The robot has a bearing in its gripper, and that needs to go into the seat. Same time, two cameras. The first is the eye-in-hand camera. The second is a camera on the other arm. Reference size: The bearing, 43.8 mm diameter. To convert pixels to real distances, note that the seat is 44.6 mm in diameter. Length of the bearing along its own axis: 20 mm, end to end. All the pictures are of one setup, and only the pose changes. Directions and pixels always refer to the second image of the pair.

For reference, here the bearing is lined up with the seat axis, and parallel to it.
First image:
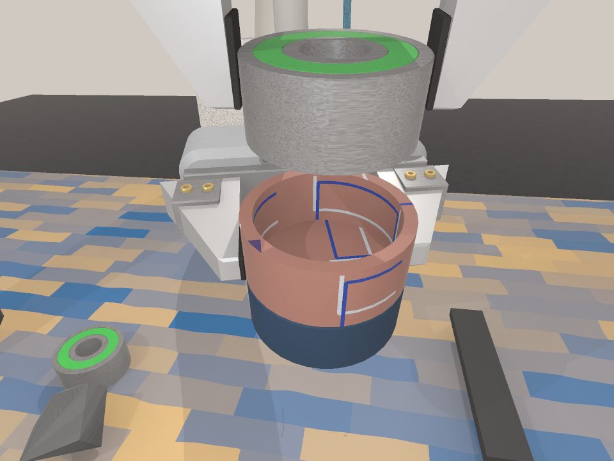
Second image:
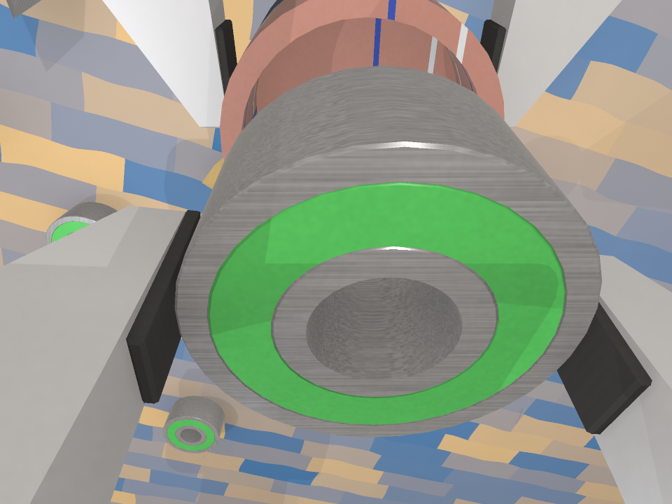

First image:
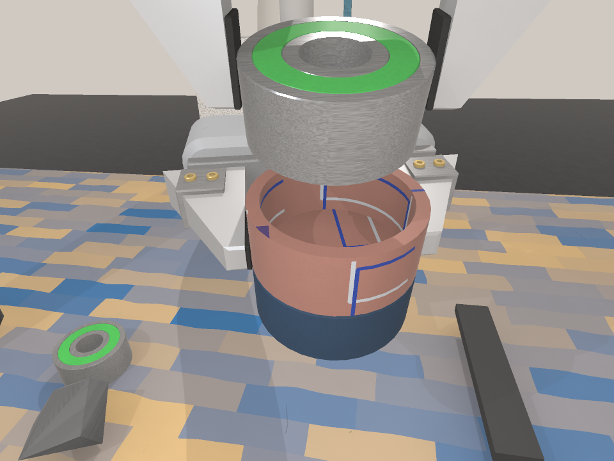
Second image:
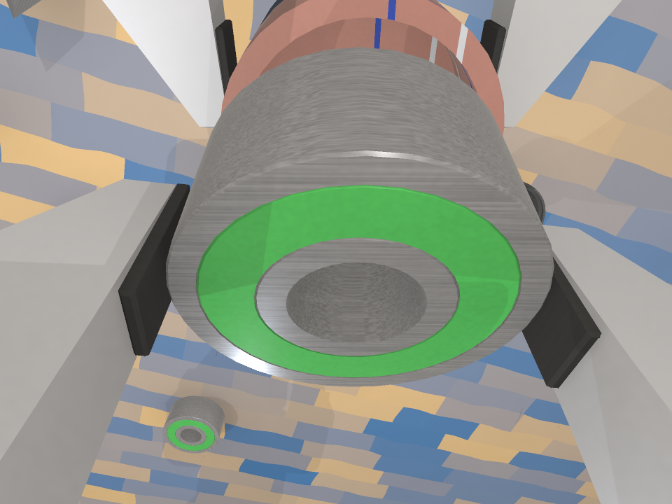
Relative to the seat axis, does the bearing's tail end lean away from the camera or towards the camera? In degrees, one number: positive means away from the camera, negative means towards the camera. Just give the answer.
+9
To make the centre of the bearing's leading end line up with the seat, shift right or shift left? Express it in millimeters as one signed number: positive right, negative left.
+2.1
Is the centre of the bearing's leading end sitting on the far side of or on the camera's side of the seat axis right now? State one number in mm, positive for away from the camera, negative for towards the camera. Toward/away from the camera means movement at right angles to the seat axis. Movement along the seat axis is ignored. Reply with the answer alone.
-2.1
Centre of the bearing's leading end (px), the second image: (353, 196)
